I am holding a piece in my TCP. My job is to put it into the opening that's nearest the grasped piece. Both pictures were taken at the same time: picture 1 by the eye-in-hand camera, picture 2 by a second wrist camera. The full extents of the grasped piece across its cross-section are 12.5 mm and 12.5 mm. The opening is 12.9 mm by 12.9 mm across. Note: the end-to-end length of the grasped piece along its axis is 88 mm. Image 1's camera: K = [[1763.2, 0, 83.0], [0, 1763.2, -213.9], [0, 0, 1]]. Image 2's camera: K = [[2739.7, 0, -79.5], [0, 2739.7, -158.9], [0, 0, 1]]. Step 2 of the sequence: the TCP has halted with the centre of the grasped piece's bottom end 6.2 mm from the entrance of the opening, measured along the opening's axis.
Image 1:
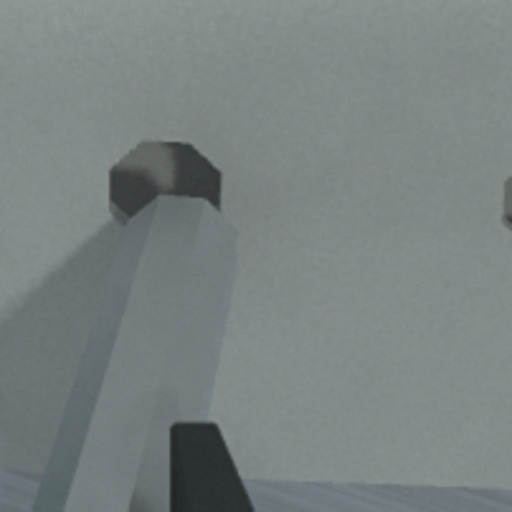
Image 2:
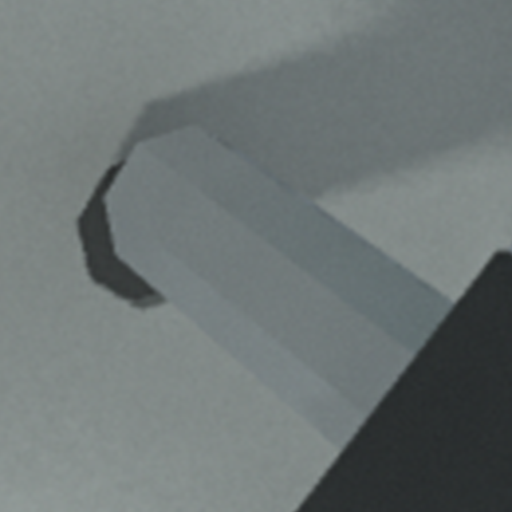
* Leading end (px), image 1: (181, 246)
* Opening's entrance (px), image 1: (164, 193)
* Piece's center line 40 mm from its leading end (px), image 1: (124, 463)
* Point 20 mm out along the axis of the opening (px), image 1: (162, 289)
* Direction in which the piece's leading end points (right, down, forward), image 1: [0.18, -0.25, 0.95]
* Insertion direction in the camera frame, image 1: [0.06, -0.29, 0.96]
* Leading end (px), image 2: (178, 202)
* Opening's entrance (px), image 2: (155, 229)
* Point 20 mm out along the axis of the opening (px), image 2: (236, 291)
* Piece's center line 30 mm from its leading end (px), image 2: (347, 335)
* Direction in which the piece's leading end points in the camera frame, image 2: [-0.32, -0.20, 0.93]
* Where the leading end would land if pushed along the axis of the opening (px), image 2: (154, 185)
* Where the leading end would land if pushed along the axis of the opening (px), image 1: (182, 218)

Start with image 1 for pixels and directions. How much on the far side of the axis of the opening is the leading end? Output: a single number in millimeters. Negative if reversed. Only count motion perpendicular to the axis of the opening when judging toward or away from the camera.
3.2

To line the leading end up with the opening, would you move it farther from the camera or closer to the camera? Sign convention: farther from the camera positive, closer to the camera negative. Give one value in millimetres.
-3.2

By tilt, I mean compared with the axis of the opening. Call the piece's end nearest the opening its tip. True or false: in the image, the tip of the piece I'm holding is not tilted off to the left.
True

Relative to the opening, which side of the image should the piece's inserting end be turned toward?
Left

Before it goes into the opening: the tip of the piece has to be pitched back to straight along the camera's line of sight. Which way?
Toward the lens

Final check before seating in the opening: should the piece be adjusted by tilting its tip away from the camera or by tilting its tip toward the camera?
It should be adjusted by tilting its tip 2.1° toward the camera.

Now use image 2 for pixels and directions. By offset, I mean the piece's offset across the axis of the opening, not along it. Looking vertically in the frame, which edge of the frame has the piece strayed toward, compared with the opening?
The top edge

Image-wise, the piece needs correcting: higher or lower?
Lower
